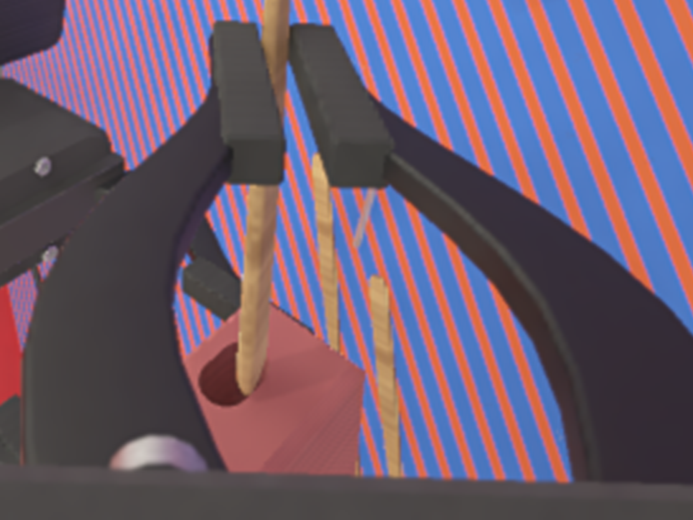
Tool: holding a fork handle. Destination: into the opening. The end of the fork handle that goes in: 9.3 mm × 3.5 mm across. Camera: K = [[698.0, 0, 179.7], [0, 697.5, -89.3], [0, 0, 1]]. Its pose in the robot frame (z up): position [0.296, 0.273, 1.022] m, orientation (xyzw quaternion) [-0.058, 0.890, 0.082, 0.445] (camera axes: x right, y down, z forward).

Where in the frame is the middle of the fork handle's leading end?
(250, 382)

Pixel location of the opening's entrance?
(234, 372)

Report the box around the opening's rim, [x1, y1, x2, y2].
[198, 341, 269, 407]

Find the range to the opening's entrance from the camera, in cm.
16.5 cm

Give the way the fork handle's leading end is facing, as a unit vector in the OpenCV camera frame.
[-0.03, 0.97, 0.24]

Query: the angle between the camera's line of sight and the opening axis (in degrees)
42°

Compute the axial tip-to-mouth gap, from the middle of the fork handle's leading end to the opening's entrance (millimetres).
1 mm

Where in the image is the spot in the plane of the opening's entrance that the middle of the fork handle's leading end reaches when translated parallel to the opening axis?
(250, 385)

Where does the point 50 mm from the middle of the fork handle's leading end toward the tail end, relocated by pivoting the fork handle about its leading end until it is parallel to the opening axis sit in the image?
(261, 155)

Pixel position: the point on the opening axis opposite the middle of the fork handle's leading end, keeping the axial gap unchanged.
(234, 369)

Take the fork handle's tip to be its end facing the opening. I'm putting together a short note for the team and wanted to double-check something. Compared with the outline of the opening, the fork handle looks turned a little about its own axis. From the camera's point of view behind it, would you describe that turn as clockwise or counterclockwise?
Counterclockwise

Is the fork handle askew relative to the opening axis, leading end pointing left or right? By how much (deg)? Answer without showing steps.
Left, 1°

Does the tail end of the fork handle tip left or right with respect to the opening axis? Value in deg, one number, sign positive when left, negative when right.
-1

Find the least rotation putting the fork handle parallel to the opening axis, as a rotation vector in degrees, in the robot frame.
[-1, 0, 0]

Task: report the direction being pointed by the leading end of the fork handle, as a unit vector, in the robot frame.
[0.04, 1.00, -0.02]

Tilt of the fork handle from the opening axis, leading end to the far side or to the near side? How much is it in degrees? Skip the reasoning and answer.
Near side, 1°

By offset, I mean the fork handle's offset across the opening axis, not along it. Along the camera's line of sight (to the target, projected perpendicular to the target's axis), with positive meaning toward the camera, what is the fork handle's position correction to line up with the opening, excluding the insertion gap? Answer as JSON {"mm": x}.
{"mm": -2}

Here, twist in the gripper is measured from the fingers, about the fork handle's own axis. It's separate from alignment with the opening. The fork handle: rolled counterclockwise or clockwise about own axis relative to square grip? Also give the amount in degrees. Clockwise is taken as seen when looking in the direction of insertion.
Clockwise, 28°
